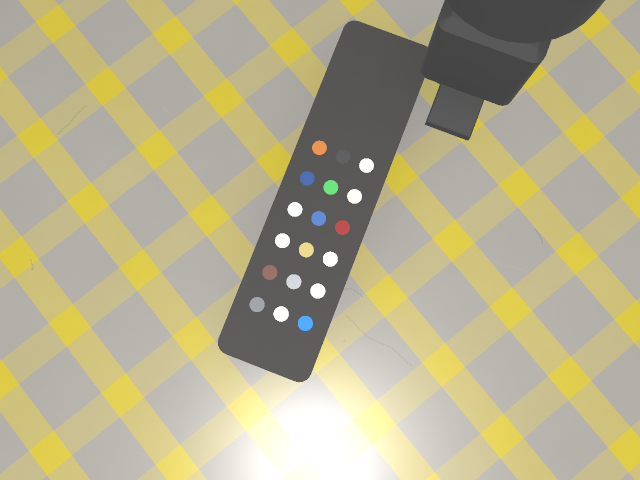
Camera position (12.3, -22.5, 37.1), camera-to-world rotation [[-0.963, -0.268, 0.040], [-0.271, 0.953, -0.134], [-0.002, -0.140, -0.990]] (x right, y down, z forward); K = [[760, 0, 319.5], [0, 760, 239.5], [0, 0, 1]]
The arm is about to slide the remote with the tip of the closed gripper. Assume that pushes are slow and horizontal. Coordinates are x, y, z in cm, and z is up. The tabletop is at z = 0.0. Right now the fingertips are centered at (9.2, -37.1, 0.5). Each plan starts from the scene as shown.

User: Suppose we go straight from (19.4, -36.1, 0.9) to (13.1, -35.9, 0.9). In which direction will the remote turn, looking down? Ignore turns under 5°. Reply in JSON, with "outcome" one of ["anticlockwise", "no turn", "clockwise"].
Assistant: {"outcome": "clockwise"}

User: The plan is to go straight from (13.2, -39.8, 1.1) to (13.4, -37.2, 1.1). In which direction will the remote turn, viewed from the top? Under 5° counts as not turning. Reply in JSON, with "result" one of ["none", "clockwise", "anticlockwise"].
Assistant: {"result": "none"}
